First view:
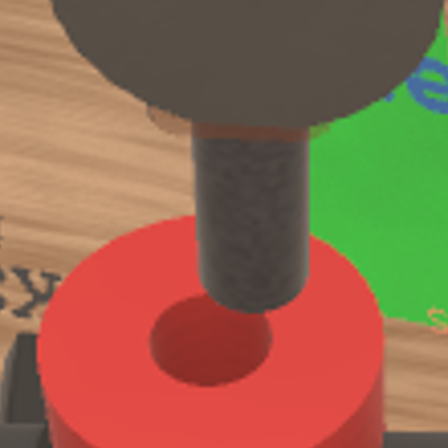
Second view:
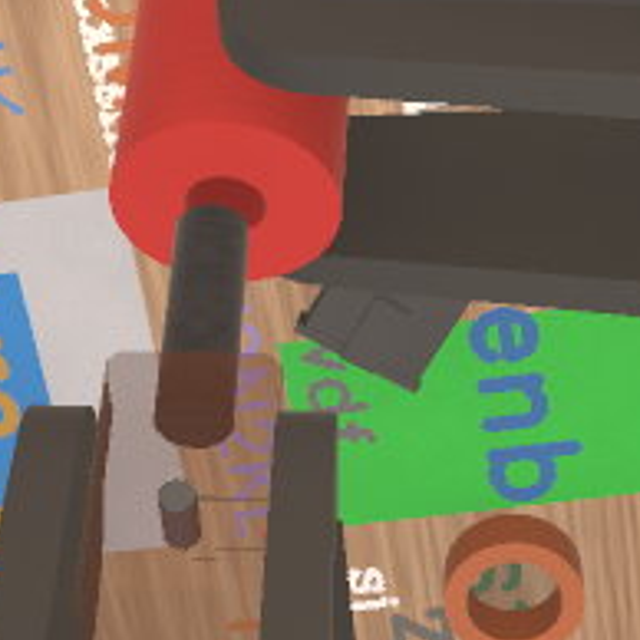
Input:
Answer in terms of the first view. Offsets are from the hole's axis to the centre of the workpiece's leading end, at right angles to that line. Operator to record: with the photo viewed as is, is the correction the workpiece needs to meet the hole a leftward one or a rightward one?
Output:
Leftward

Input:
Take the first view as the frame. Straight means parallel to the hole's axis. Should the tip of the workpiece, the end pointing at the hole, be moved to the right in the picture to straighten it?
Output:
Yes

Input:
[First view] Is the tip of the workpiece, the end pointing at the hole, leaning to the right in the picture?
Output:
No
